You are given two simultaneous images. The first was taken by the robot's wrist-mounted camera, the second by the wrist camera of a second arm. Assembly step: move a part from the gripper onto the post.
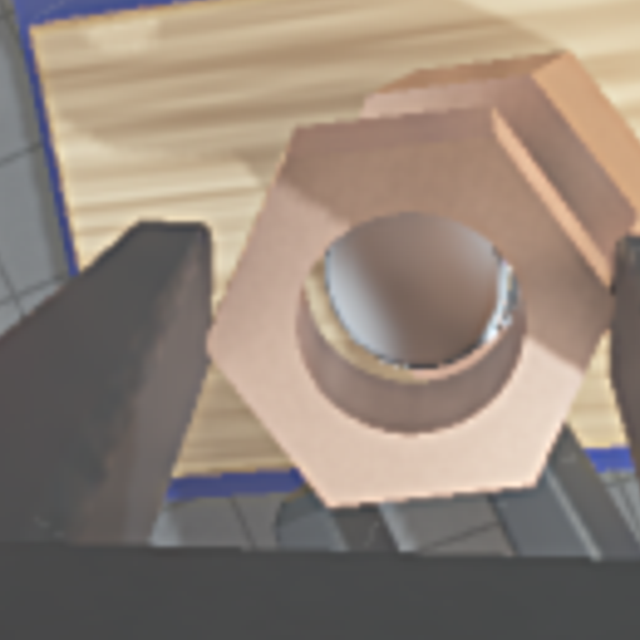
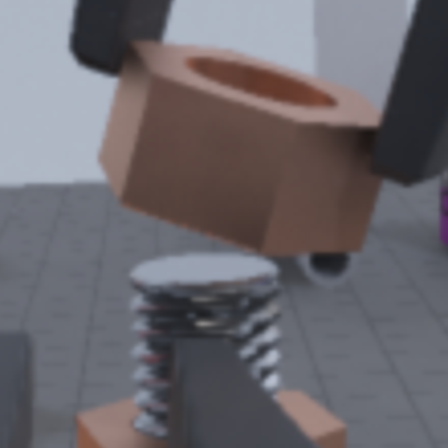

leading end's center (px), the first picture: (412, 279)
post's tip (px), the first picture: (413, 278)
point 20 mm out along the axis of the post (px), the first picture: (325, 346)
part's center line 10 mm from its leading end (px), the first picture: (411, 312)
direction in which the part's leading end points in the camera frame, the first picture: [-0.01, -0.24, 0.97]
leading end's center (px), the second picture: (226, 206)
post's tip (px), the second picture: (204, 267)
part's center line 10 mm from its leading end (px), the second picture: (251, 115)
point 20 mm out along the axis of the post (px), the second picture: (197, 75)
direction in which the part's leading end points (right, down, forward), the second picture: [-0.24, 0.90, 0.37]
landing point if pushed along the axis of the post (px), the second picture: (228, 265)
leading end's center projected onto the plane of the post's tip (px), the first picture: (437, 260)
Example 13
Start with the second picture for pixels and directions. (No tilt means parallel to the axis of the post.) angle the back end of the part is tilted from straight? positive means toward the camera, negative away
+6°
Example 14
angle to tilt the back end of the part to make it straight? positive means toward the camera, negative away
-6°
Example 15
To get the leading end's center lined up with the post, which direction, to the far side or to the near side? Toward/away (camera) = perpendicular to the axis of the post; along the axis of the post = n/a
near side
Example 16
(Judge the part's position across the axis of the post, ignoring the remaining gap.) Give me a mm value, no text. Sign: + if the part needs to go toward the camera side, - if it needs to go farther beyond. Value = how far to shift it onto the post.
0.7
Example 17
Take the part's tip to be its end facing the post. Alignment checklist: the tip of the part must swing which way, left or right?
right
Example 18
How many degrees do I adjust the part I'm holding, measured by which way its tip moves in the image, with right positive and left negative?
17°
